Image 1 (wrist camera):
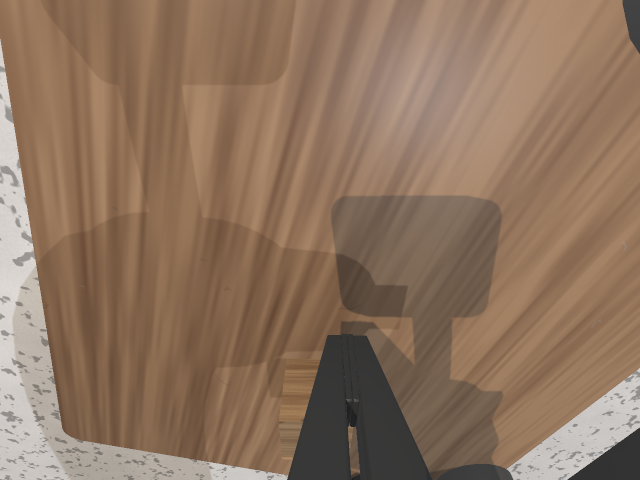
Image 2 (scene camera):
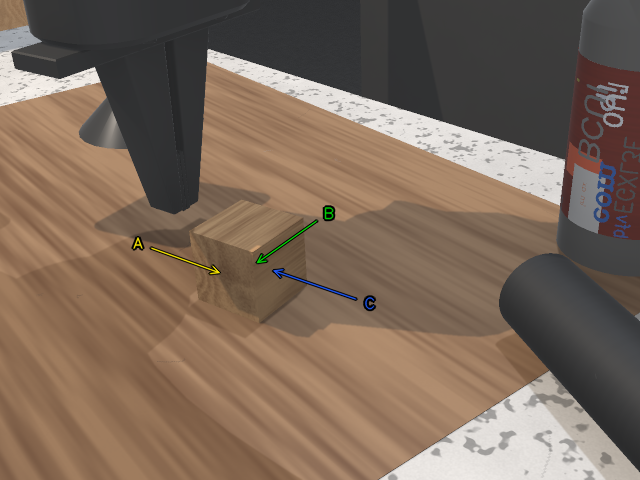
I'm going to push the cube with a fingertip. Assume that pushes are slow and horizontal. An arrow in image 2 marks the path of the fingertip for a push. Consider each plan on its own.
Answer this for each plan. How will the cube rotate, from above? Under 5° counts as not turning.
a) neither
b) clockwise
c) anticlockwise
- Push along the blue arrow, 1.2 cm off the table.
a
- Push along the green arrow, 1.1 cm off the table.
a
